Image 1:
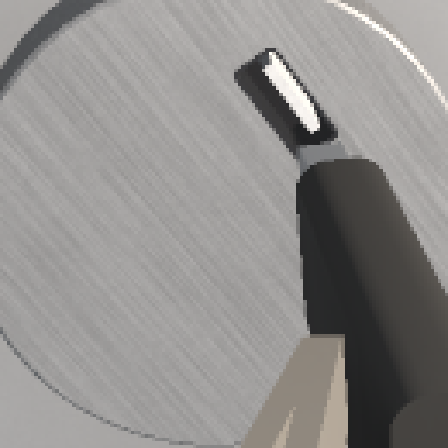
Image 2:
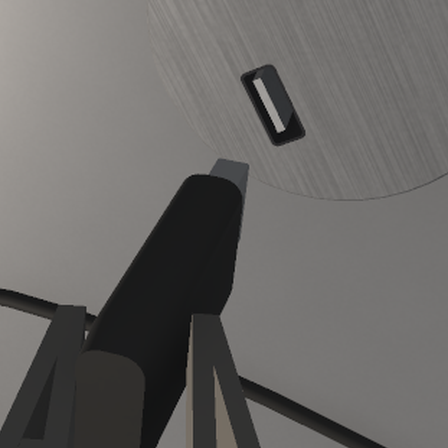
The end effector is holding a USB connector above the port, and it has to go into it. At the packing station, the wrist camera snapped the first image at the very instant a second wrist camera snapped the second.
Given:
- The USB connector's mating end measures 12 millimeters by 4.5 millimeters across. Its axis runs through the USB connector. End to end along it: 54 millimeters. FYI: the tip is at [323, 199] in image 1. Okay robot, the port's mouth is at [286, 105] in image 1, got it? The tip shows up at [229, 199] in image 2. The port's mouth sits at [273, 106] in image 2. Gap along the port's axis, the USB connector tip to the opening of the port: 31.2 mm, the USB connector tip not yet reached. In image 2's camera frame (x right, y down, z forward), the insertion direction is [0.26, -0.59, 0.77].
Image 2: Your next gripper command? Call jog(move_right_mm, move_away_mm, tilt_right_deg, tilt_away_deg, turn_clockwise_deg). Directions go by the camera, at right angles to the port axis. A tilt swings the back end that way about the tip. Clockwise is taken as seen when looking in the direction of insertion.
jog(0.6, 0.6, 3, 3, -31)
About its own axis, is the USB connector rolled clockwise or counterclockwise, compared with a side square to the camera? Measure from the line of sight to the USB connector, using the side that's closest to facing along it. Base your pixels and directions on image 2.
counterclockwise
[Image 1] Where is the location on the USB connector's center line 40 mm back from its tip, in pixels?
[406, 398]
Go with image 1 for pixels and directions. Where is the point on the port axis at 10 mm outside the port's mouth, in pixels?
[295, 130]
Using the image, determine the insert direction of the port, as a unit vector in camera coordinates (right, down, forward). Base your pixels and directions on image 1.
[-0.25, -0.39, 0.89]
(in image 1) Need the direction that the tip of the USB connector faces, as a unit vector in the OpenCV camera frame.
[-0.28, -0.45, 0.85]
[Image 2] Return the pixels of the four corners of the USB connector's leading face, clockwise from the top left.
[218, 156], [249, 163], [240, 239], [209, 233]
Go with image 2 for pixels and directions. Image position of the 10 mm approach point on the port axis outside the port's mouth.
[261, 134]
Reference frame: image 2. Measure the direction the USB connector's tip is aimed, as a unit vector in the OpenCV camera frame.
[0.28, -0.52, 0.80]
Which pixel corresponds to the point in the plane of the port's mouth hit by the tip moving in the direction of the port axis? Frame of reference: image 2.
[271, 101]
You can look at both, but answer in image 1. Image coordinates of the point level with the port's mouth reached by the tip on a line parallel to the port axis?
[290, 111]
